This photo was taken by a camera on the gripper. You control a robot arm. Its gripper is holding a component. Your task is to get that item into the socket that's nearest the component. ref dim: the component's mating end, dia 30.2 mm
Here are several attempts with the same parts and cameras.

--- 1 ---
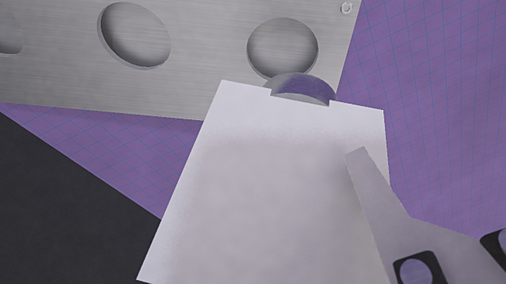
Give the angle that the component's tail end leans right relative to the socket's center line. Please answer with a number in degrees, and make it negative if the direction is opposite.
-11
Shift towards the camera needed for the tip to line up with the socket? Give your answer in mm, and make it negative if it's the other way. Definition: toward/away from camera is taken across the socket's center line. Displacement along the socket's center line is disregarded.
7.6
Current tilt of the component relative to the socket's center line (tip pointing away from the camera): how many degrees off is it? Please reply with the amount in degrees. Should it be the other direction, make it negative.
-15
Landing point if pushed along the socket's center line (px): x=295, y=66
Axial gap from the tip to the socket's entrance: 25.5 mm

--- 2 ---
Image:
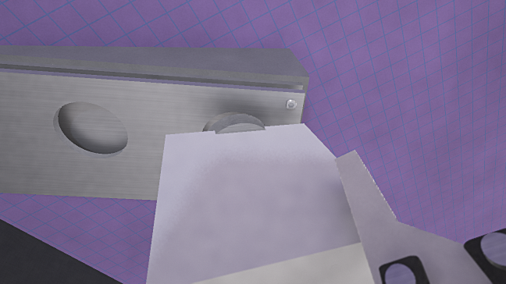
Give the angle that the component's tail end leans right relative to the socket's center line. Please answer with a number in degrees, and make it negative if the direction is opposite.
14
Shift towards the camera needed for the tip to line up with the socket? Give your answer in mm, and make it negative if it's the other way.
-6.1
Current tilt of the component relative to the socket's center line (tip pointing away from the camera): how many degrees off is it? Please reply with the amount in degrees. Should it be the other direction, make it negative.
12
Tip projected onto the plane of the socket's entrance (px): x=238, y=130
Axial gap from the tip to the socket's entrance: 9.5 mm

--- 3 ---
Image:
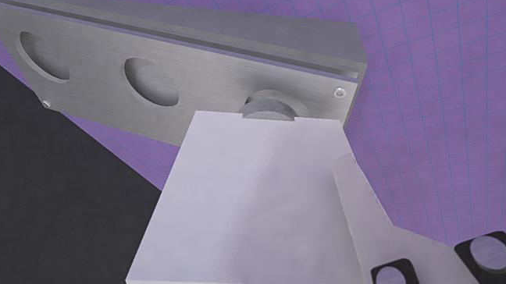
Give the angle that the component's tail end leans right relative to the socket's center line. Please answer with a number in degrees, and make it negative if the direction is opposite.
14
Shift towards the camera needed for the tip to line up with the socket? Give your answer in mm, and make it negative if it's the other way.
-2.2
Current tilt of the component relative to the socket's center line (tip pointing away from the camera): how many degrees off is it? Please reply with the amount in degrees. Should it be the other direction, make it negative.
14
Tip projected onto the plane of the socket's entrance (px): x=272, y=112
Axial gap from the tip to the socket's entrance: 9.5 mm

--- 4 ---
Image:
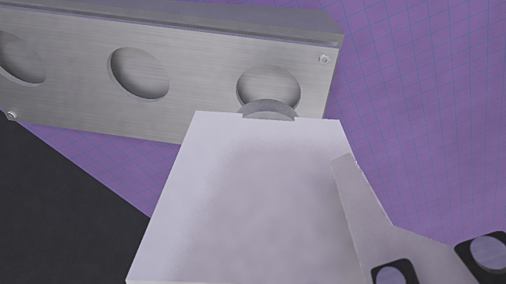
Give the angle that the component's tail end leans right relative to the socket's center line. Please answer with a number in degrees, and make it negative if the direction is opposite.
6
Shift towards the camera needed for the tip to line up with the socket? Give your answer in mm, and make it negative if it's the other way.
1.3
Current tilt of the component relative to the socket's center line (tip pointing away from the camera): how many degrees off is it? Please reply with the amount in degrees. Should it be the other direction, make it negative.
5
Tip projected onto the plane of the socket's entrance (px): x=271, y=96
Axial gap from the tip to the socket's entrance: 23.5 mm

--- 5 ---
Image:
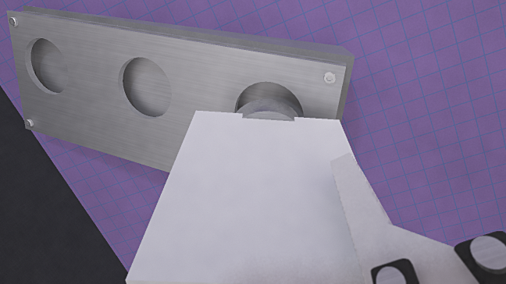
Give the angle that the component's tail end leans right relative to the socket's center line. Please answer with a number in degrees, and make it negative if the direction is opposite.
17
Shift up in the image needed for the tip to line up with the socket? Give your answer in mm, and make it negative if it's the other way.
2.0
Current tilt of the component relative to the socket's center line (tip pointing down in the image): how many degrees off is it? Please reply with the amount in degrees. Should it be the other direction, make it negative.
-14
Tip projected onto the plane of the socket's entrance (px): x=270, y=121
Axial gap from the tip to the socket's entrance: 7.0 mm

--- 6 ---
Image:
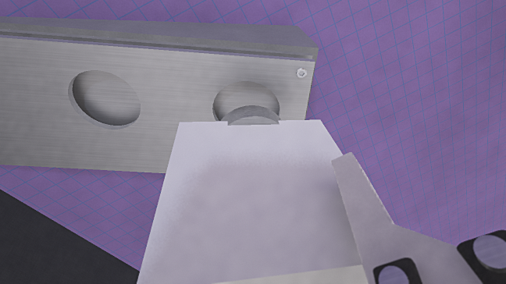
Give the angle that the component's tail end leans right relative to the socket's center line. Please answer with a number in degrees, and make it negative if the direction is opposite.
8
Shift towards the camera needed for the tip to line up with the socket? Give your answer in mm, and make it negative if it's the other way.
0.6
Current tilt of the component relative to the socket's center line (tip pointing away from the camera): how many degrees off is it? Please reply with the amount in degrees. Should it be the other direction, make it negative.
5
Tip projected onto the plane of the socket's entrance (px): x=251, y=112
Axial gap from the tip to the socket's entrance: 16.9 mm

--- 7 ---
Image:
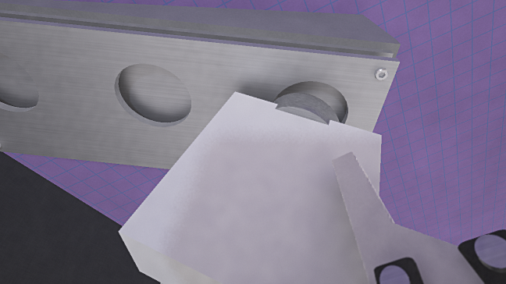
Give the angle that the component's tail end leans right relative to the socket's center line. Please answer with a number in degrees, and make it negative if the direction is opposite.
-17
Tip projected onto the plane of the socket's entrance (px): x=303, y=114
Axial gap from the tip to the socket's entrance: 5.1 mm
